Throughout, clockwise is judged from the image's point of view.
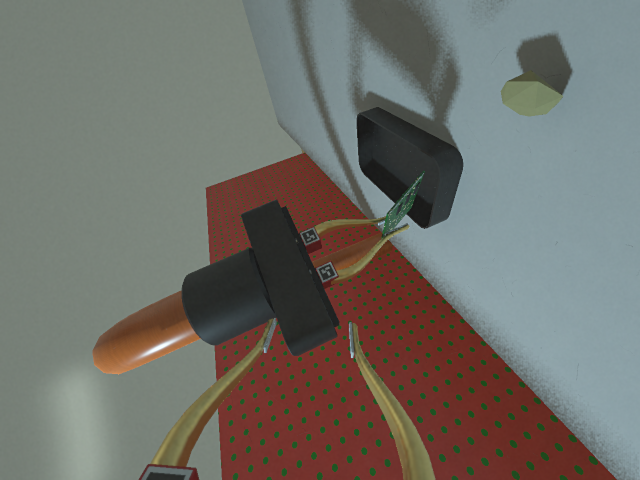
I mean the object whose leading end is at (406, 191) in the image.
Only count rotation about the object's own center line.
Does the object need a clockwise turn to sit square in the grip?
yes
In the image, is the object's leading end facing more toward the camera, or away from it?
toward
